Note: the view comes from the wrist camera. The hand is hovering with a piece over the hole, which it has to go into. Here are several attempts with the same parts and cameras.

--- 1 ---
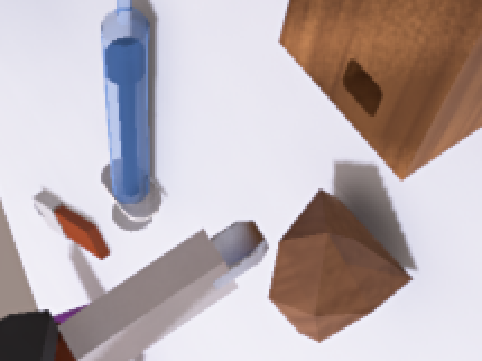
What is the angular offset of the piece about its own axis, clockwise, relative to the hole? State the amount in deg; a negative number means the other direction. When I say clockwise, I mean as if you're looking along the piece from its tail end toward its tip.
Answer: -1
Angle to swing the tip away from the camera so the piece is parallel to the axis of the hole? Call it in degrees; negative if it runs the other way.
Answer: 16
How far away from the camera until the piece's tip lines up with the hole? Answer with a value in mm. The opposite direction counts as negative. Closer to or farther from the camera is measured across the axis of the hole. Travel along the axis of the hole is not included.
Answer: -25.3

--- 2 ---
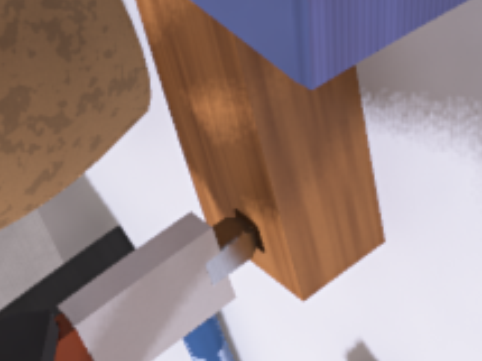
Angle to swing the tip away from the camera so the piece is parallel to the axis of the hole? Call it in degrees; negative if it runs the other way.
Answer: 0
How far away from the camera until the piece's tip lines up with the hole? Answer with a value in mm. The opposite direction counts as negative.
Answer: 0.0

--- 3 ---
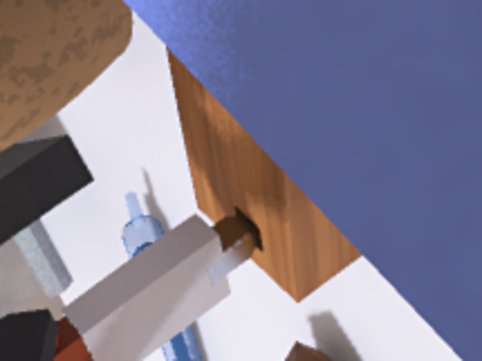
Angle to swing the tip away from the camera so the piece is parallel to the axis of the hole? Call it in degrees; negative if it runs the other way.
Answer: 0
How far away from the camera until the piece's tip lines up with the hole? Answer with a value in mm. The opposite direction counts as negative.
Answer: 0.1

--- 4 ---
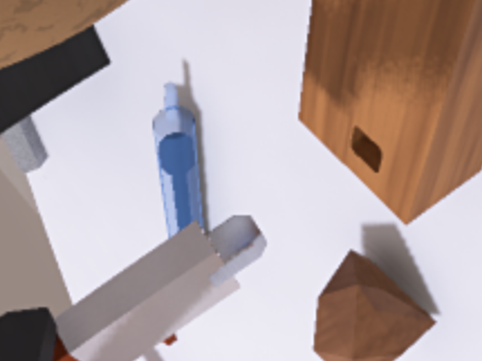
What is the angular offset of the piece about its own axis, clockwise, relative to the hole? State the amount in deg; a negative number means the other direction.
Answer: -1
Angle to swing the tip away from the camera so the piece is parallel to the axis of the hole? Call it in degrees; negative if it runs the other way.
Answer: 18
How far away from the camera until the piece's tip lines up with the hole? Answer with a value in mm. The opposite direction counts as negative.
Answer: 2.0

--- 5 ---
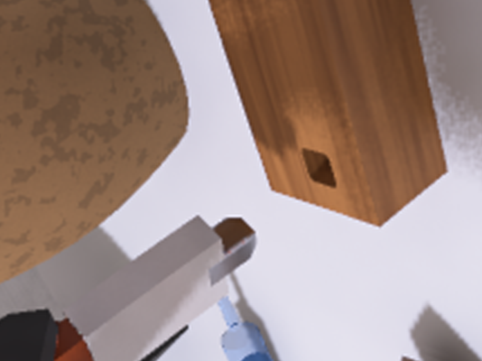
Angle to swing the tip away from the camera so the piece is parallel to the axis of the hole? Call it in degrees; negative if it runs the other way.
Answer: 6
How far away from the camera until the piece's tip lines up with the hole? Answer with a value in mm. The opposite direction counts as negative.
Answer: -1.5

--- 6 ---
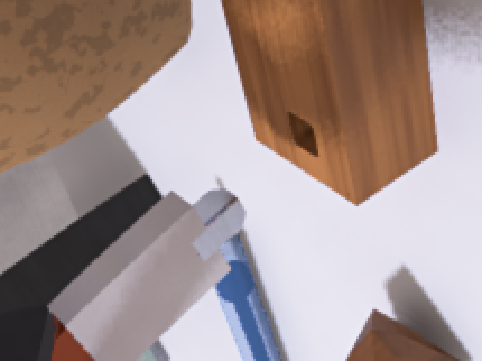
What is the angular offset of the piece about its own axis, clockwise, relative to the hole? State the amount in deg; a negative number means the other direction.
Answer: 0
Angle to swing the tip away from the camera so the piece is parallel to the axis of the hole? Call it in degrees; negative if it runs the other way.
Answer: 6
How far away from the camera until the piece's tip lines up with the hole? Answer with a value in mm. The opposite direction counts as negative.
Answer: -1.9

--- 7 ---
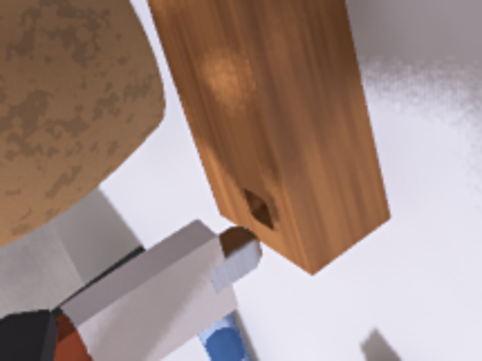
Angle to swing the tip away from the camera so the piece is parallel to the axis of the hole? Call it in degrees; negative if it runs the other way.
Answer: 0
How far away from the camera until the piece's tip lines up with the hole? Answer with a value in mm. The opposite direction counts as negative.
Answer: 4.1

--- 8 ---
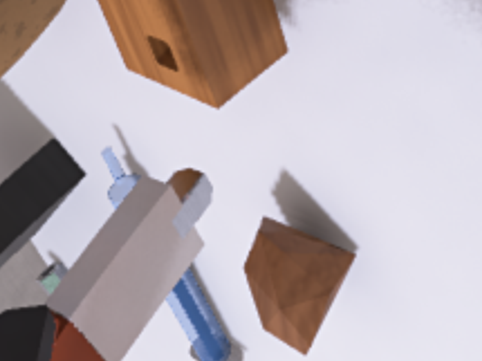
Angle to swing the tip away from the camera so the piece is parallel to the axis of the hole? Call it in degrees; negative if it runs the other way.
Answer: -3
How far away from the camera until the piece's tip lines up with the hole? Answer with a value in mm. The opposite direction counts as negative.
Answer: 12.3
